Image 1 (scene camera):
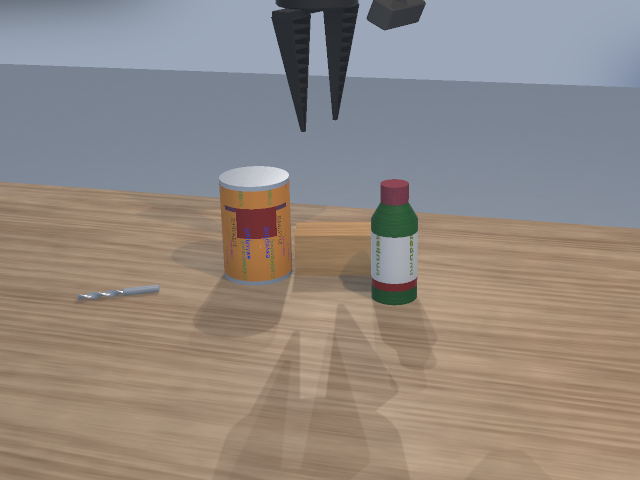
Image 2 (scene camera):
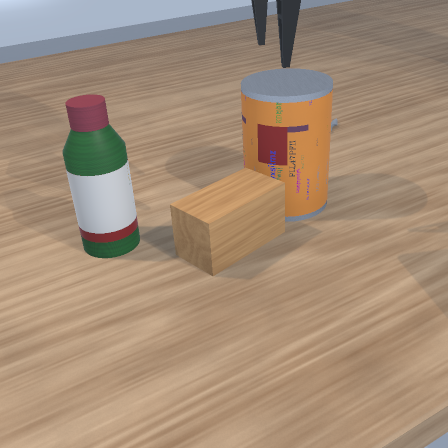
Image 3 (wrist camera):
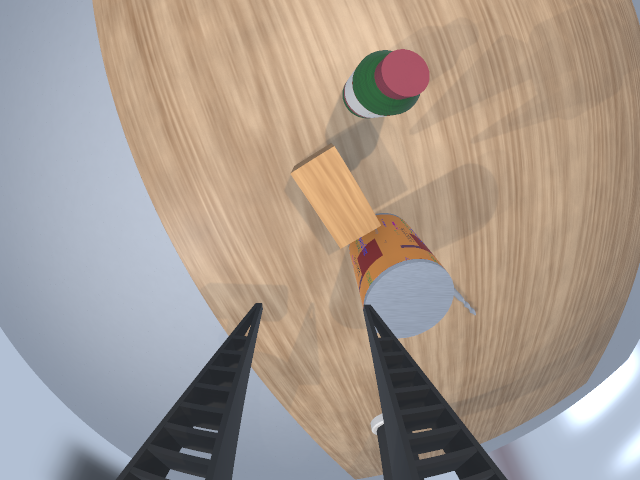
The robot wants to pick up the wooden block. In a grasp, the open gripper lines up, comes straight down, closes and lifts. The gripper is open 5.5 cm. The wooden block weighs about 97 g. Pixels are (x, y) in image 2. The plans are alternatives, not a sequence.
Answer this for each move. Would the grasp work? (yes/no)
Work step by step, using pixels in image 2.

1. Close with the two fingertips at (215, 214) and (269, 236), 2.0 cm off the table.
Way in: a finger hits the wooden block at (207, 186).
Answer: no

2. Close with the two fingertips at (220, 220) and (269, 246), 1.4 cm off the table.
Way in: a finger hits the wooden block at (213, 185).
Answer: no
